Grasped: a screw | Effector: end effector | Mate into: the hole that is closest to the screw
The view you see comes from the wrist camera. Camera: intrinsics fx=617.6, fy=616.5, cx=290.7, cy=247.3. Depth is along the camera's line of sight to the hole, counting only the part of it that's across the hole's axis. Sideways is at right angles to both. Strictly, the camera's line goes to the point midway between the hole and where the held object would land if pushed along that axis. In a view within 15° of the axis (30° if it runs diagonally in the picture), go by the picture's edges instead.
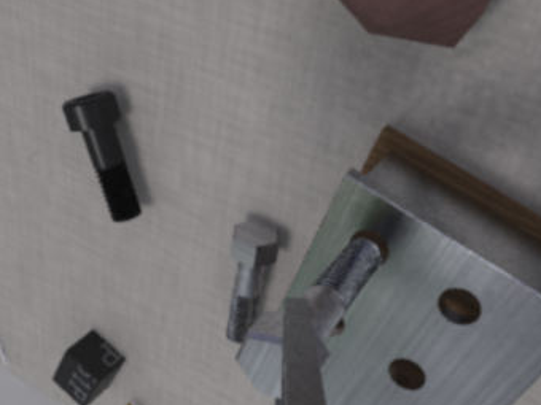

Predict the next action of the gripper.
It's lined up and straight, so slide it straight in.
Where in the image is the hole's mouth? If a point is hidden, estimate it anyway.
[368, 248]
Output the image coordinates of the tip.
[363, 254]
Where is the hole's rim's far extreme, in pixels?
[358, 261]
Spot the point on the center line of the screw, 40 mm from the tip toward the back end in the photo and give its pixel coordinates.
[291, 344]
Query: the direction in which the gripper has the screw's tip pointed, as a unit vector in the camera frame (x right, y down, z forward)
[0.46, -0.45, 0.76]
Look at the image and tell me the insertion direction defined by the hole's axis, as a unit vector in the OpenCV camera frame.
[0.46, -0.45, 0.76]
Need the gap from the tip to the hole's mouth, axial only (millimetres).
3.4 mm
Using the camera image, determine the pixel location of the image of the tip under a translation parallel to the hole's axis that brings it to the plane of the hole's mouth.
[368, 248]
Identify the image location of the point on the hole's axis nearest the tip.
[363, 254]
